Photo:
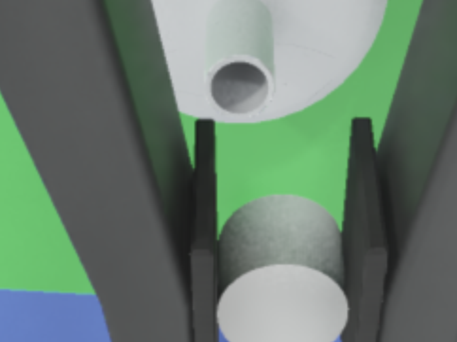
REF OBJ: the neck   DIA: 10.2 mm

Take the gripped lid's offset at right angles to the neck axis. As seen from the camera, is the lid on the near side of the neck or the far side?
far
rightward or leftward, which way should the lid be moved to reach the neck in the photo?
leftward
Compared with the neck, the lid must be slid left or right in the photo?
Left
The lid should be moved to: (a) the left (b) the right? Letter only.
a
